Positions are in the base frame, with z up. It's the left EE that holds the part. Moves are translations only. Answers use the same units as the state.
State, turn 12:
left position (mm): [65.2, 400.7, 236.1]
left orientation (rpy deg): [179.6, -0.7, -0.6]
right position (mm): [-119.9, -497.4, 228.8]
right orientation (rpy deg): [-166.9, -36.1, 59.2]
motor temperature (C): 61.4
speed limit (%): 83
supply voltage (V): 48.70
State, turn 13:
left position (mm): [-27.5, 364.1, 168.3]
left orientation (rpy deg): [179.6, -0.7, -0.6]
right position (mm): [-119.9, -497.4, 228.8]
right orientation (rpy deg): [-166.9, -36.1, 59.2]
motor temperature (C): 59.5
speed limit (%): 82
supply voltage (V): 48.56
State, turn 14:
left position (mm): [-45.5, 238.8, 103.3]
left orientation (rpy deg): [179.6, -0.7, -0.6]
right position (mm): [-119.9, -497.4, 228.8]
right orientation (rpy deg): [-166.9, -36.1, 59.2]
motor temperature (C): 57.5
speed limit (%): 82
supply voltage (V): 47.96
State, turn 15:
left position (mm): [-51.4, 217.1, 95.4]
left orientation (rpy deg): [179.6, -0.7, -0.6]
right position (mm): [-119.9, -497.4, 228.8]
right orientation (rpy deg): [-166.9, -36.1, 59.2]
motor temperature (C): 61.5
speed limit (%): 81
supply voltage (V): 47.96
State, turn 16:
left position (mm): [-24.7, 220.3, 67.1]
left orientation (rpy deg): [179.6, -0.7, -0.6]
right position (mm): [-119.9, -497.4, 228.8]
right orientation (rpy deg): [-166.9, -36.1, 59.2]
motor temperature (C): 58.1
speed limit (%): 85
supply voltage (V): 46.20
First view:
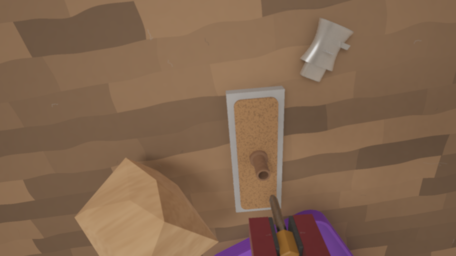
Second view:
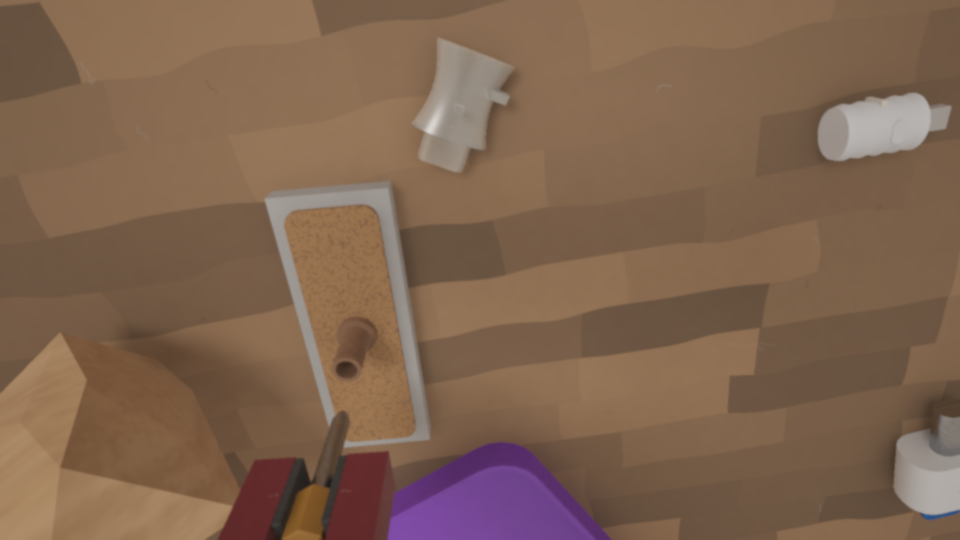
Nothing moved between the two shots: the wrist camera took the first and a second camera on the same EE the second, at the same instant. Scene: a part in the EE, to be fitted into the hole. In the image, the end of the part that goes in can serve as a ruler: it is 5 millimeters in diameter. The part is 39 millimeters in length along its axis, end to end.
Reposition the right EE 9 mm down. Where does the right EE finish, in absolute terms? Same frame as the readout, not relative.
[-119.9, -497.4, 219.8]

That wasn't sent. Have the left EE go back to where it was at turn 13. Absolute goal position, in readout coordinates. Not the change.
[-27.5, 364.1, 168.3]

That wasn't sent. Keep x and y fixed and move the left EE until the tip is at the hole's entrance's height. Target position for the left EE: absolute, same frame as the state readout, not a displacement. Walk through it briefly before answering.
Now at [-24.7, 220.3, 67.1]
Move by [0.0, 0.0, -17.8]
x: -24.7 + 0.0 = -24.7
y: 220.3 + 0.0 = 220.3
z: 67.1 - 17.8 = 49.3
So: [-24.7, 220.3, 49.3]
